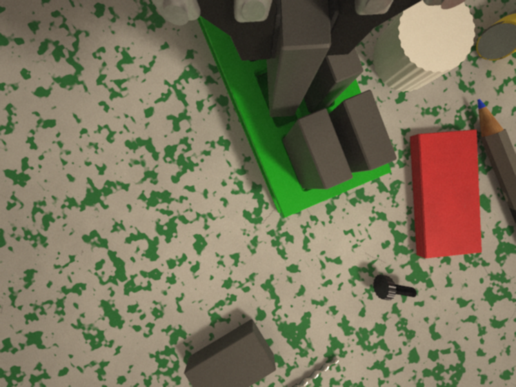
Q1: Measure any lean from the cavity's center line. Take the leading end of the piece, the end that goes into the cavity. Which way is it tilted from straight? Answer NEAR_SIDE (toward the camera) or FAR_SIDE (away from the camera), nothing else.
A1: FAR_SIDE
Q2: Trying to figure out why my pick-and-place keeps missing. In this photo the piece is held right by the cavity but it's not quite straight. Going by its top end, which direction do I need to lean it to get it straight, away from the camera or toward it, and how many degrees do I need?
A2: Away from the camera, 2°
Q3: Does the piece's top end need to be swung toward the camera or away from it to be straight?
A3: The top end needs to be swung away from the camera.
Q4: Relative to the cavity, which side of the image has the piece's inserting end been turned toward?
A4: Right
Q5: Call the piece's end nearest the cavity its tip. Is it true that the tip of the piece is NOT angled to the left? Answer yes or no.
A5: yes
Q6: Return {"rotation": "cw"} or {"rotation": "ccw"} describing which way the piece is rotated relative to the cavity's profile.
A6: {"rotation": "cw"}
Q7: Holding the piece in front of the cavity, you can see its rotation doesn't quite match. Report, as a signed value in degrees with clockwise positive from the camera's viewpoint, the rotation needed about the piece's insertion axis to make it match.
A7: -20 degrees
